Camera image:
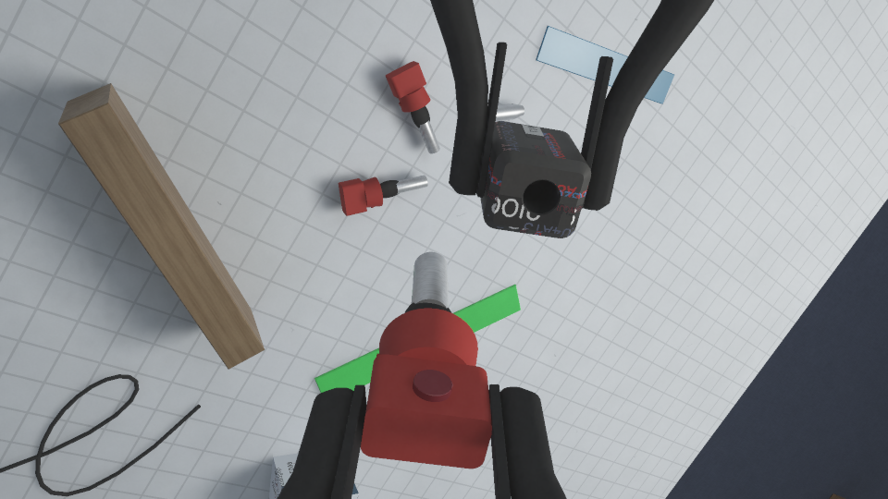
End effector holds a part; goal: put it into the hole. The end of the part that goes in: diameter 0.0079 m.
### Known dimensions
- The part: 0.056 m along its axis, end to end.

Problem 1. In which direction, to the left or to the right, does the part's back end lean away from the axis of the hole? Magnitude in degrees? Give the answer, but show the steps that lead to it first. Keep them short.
Tip at x=430, y=265
50 mm back along its center line: x=426, y=412
If it were straight, that would be at x=428, y=411
The difference has a component of 1.7 px to the left
At about 5.96 px/mm, that's 1.7 / 5.96 = 0.3 mm
Its back end leans asin(0.3 / 50) = 0° that way
Answer: 0 deg
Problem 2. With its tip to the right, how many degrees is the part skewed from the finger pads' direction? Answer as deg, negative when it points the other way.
-1
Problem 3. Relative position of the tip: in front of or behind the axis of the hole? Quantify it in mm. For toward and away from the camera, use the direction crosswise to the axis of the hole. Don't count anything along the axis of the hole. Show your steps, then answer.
Tip at x=430, y=265, hole at x=541, y=197
Gap along the axis ≈ 1.0 mm
Pushed straight in, it lands at x=430, y=263
Its miss has a component of 48.3 px away from the viewer
Scale that way ≈ 3.85 px/mm
Offset = 48.3 / 3.85 = 12.5 mm
Answer: 12.5 mm behind
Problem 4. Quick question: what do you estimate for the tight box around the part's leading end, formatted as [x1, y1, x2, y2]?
[414, 251, 447, 280]
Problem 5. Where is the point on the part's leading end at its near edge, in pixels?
x=427, y=251
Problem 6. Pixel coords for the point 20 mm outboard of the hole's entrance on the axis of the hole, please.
x=556, y=236
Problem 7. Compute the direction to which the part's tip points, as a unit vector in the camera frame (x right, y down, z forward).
[-0.01, -0.47, 0.89]
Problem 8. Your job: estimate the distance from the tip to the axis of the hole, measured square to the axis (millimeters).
30.3
